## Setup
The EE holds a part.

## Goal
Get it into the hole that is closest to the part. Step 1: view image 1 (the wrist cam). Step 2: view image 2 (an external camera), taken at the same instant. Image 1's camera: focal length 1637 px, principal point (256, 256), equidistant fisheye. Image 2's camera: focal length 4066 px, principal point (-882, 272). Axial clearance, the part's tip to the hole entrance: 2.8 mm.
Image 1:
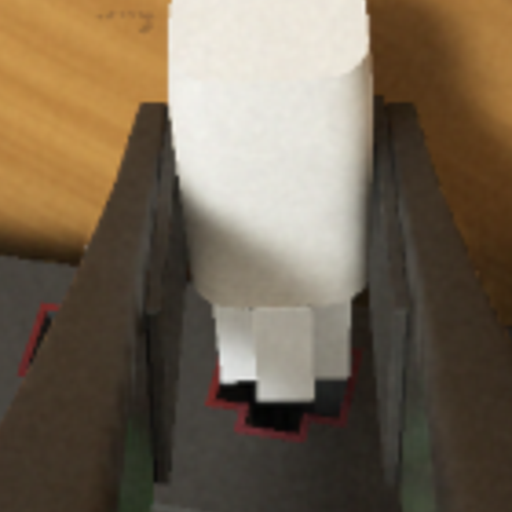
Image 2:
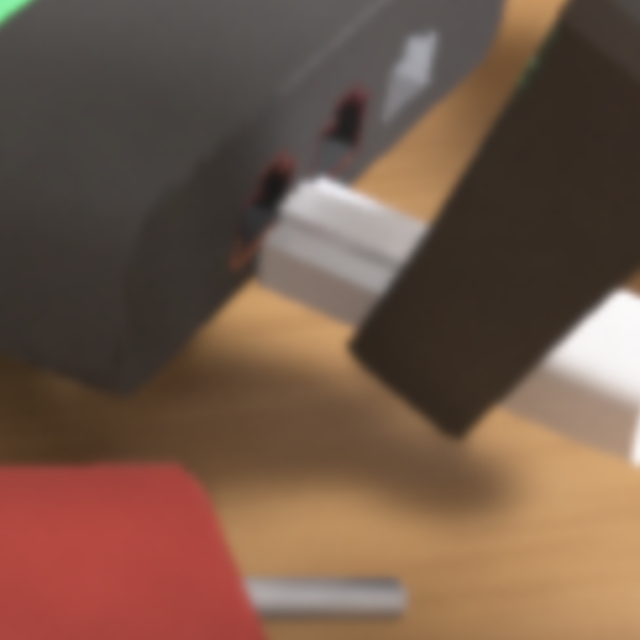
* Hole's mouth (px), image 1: (284, 377)
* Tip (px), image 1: (285, 350)
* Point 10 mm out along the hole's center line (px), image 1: (273, 322)
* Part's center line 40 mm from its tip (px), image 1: (269, 51)
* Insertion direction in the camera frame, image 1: [0.11, 0.55, 0.83]
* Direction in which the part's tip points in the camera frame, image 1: [0.04, 0.59, 0.81]
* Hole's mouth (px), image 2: (264, 212)
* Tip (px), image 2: (286, 231)
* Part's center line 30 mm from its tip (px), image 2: (551, 347)
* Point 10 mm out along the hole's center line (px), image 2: (353, 242)
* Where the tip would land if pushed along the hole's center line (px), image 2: (262, 223)
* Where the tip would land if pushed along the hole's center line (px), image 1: (288, 365)

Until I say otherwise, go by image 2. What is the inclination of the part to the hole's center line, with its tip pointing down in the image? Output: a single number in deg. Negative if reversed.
-4

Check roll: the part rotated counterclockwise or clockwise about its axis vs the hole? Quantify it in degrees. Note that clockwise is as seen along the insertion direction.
Counterclockwise, 14°

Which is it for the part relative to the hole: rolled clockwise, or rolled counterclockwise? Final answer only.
Counterclockwise

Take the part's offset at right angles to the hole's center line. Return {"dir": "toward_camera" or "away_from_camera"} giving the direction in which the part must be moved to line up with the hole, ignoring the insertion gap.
{"dir": "toward_camera"}

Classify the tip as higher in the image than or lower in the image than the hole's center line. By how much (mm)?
Lower, 1.2 mm

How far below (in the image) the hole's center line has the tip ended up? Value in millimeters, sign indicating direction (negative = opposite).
1.2

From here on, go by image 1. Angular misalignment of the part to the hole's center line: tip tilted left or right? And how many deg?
Left, 4°

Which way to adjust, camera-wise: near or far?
Near.
